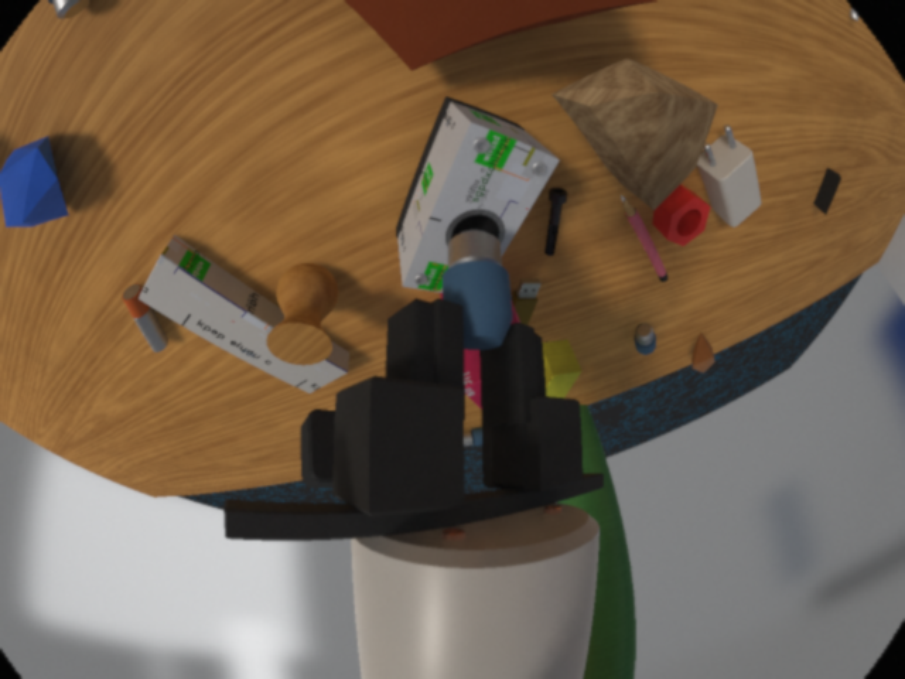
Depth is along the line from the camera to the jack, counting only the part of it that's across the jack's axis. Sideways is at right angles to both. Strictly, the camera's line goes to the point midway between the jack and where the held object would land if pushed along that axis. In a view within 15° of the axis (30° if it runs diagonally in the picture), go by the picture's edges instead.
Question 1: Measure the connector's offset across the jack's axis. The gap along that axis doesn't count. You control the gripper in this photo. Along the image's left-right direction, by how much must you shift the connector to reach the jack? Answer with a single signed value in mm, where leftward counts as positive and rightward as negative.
-1.3 mm
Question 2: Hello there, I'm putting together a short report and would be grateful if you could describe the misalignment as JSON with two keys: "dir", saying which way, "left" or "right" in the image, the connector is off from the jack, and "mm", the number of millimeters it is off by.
{"dir": "left", "mm": 1.3}
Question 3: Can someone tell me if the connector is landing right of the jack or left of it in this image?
It's landing left of it.
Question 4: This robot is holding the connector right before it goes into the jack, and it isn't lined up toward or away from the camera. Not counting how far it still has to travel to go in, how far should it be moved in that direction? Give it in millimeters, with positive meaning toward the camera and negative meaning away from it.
-4.7 mm
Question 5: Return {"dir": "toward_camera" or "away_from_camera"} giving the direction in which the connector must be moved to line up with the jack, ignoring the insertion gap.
{"dir": "away_from_camera"}
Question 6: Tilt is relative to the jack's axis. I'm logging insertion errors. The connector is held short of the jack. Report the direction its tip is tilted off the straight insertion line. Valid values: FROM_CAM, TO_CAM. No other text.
TO_CAM
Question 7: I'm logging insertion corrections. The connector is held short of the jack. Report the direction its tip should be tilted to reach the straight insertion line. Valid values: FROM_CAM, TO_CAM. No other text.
FROM_CAM
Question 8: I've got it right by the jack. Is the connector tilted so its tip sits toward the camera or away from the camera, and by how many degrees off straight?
Tip toward the camera, 16°
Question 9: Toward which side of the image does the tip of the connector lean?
Right
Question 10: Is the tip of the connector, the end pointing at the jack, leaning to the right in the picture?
Yes
